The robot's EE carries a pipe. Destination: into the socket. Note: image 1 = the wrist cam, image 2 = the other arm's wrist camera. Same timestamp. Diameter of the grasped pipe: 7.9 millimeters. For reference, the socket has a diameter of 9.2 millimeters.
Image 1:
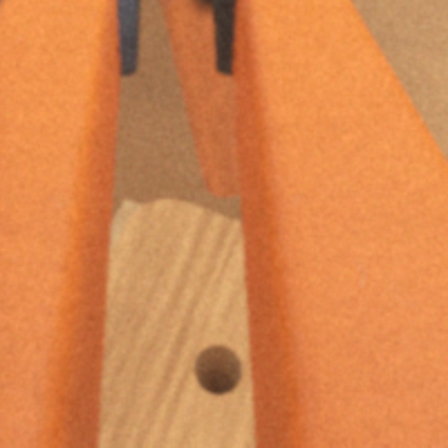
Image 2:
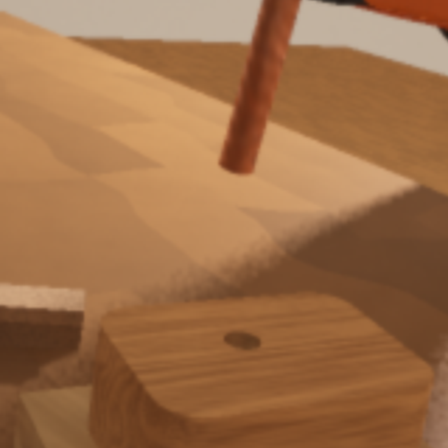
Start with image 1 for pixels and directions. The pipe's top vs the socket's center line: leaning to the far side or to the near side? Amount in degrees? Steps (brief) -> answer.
If it were straight, the pipe would be seen about 35° from end-on
It's seen about 36° from end-on
Its top leans 36 - 35 = 1° to the far side, so its leading end points to the near side
Answer: far side, 1 degree
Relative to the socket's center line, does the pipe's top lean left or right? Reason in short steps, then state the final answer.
Leading end at [226, 176]
30 mm back along its center line: [199, 52]
If it were straight, that would be at [233, 54]
The difference has a component of 33.9 px left
At about 6.83 px/mm, that's 33.9 / 6.83 = 5.0 mm
Its top leans asin(5.0 / 30) = 10° that way, so its leading end points right
Answer: left
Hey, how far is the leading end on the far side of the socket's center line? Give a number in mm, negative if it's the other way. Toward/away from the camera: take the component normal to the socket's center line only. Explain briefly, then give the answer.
Image 1: leading end at [226, 176], socket at [218, 369]
Image 2: leading end at [235, 167], socket at [242, 340]
Let g be the gap along the axis, d the offset away from image 1's camera, and s the offset to the right in image 1
s ≈ -0.6 mm
In image 1 it looks 28.4 mm out along the axis: 0.41 g + 0.91 d = 28.4
In image 2 it looks 36.2 mm out along the axis: 0.9 g - 0.32 d + 0.29 s = 36.2
Solving: g = 44.4 mm, d = 11.2 mm
Answer: +11.2
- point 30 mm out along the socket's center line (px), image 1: [223, 287]
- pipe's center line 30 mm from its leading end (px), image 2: [271, 38]
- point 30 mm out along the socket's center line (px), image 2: [260, 221]
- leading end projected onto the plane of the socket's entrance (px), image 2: [208, 352]
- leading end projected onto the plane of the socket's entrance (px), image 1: [218, 309]
